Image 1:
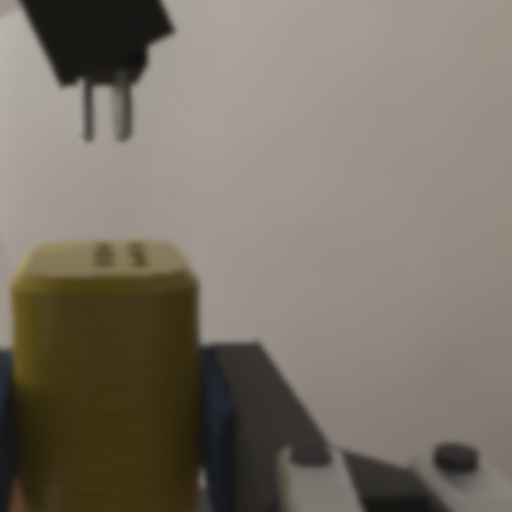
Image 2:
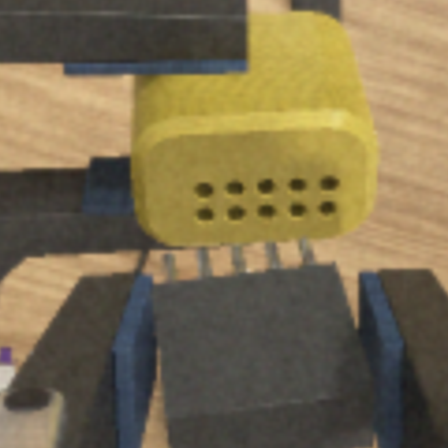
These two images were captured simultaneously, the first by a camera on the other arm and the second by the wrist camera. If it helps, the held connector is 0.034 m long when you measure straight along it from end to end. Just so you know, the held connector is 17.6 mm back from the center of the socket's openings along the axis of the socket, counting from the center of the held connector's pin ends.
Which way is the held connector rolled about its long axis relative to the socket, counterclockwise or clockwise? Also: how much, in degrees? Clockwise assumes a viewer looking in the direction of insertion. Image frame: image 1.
1 degree counterclockwise
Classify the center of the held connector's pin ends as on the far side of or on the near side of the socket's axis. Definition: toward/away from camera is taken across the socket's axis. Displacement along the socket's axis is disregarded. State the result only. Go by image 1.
Near side
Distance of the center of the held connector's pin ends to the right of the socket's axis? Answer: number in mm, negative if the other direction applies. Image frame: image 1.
-2
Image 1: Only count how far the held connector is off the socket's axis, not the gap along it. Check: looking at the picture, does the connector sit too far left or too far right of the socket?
Too far left
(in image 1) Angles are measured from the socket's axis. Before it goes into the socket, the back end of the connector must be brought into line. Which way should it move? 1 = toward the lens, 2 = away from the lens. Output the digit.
1
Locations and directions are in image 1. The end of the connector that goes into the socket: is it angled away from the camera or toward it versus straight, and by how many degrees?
Toward the camera, 4°
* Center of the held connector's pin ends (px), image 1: x=104, y=138
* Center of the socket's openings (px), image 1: x=121, y=253
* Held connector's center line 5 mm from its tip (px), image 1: x=104, y=102
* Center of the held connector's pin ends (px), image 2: x=236, y=262
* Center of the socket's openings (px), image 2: x=266, y=200
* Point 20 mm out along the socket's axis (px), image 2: x=277, y=281
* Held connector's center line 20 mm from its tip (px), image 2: x=256, y=357
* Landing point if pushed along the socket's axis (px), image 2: x=230, y=192
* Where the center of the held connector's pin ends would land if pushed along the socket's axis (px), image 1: x=107, y=259
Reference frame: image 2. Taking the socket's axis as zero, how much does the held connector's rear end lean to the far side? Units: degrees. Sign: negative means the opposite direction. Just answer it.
0
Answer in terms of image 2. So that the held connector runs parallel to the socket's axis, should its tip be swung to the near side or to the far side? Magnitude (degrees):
0 degrees
